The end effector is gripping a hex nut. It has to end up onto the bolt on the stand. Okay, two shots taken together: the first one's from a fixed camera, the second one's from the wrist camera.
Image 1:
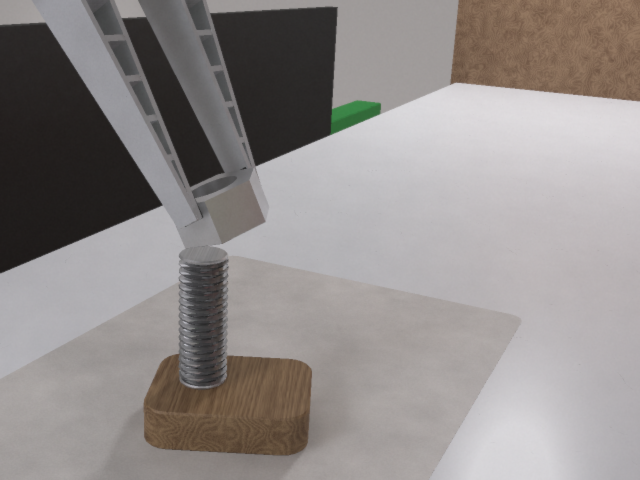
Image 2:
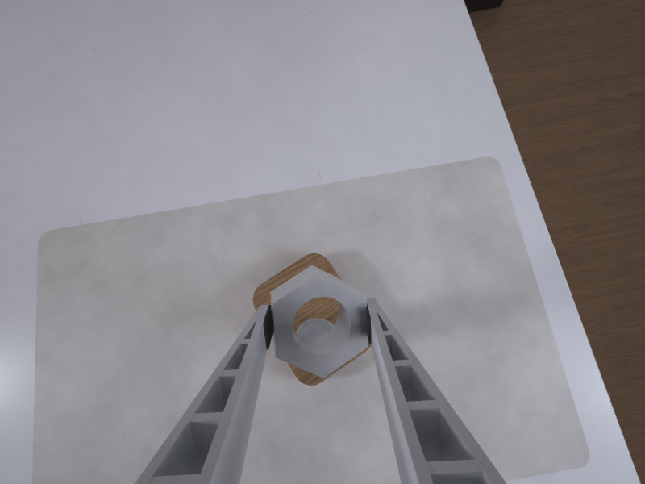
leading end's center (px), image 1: [228, 227]
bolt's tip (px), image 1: [203, 253]
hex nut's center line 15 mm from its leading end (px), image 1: [216, 197]
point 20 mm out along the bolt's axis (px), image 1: [204, 212]
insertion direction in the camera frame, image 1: [-0.05, 0.95, 0.32]
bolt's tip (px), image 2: [316, 342]
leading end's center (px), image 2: [313, 312]
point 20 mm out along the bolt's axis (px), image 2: [314, 344]
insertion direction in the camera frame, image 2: [0.03, 0.23, 0.97]
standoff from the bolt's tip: 15.7 mm
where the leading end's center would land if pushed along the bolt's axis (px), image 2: [315, 313]
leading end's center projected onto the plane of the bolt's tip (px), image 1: [227, 259]

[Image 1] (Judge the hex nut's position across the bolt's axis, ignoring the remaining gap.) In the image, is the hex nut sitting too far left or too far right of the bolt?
Right

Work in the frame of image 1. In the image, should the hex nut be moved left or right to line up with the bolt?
Left

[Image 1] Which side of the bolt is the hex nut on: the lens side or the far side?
the lens side

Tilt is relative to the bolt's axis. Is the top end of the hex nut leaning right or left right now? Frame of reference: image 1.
Left

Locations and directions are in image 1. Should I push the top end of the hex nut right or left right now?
Right

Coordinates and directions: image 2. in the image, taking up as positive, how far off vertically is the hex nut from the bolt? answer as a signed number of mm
+14.2 mm

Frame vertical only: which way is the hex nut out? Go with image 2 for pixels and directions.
Toward the top

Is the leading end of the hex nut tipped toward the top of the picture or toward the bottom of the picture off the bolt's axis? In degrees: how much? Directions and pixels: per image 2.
up, 18°
